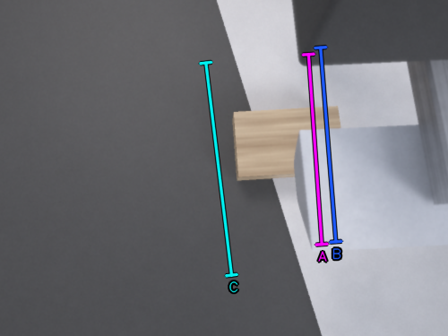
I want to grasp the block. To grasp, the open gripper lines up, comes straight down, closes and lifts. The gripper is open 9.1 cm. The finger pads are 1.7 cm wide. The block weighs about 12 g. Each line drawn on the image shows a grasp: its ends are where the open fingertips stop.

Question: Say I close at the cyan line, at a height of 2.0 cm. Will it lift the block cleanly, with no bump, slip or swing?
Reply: No
